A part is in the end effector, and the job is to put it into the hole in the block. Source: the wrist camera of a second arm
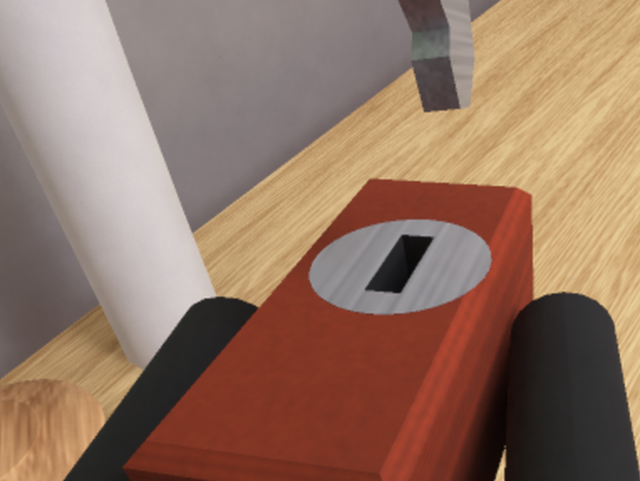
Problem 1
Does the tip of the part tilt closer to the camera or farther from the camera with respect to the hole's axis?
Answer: closer
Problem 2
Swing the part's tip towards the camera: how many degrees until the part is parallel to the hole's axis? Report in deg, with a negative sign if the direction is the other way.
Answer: -18
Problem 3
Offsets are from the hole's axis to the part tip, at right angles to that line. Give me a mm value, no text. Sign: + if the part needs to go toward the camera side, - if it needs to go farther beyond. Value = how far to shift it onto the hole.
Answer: -1.2
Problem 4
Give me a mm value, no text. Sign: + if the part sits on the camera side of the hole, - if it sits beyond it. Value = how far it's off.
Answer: 1.2
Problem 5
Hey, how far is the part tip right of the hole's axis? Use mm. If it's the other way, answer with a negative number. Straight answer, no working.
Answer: +4.7
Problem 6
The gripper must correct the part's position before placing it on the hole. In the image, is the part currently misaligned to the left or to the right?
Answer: To the right
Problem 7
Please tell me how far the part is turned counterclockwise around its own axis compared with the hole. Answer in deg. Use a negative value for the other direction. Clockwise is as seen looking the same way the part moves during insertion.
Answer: +2
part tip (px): (447, 109)
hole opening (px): (401, 262)
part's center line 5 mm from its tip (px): (436, 23)
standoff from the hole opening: 11.6 mm
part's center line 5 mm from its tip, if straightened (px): (439, 25)
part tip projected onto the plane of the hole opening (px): (462, 263)
